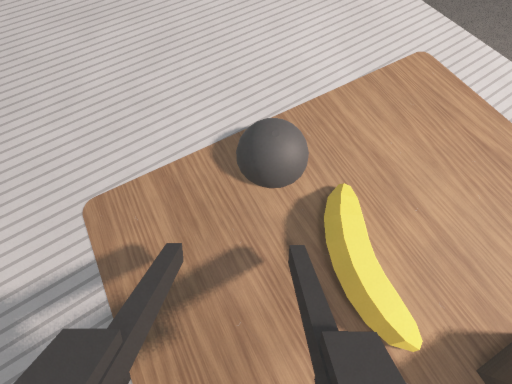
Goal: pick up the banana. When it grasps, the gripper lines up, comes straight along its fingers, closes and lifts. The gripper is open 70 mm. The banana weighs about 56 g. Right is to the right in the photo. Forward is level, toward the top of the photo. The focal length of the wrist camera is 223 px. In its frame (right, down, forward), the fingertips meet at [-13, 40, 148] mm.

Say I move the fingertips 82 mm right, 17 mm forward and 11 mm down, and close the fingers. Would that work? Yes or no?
Yes

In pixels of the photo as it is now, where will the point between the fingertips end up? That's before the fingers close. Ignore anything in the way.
[347, 231]
